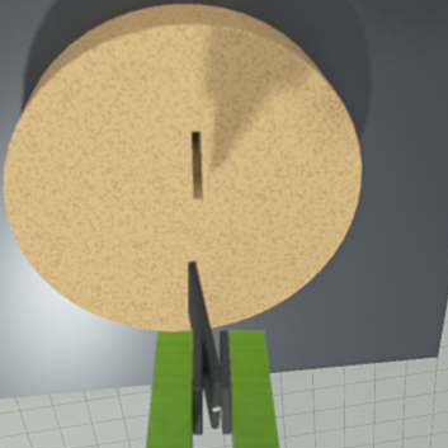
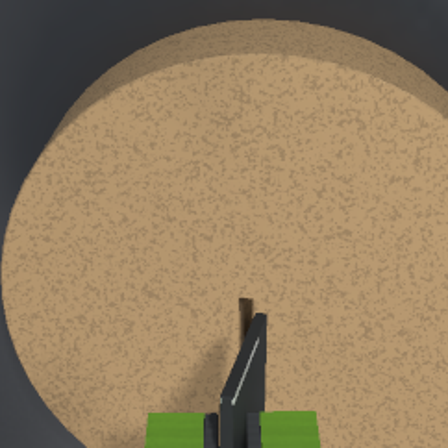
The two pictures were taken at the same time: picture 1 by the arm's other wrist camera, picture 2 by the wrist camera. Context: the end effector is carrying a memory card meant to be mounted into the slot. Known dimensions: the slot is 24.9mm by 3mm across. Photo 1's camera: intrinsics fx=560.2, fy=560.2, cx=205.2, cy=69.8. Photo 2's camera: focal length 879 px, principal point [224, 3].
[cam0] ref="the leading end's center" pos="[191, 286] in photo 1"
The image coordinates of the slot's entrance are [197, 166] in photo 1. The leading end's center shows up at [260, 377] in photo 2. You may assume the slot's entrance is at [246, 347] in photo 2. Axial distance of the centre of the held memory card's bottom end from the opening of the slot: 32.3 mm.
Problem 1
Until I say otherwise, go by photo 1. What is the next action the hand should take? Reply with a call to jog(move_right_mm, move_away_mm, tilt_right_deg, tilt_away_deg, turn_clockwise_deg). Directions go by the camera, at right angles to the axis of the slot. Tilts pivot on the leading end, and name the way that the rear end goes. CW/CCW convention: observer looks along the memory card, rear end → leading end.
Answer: jog(5.8, -18.8, -6, -15, -1)
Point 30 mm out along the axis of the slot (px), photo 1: [205, 224]
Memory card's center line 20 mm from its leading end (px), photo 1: [206, 357]
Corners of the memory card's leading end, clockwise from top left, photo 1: [188, 261], [195, 260], [194, 310], [187, 311]
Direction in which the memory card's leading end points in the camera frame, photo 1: [-0.21, -0.58, 0.79]
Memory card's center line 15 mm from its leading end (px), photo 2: [245, 419]
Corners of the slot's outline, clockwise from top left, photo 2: [238, 299], [252, 299], [254, 393], [241, 393]
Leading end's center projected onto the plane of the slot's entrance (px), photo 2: [266, 273]
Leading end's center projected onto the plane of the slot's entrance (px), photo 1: [185, 216]

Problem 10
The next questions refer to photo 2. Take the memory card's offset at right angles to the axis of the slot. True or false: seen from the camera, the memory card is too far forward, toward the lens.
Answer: True

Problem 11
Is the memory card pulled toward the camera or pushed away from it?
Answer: pulled

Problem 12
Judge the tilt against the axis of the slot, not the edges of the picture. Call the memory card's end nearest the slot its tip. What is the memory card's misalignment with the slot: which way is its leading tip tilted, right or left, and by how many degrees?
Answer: Right, 7.8 degrees

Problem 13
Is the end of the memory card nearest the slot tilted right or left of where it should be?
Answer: right

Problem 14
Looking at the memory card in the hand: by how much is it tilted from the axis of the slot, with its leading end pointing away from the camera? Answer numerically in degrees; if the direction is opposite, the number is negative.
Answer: 14.0
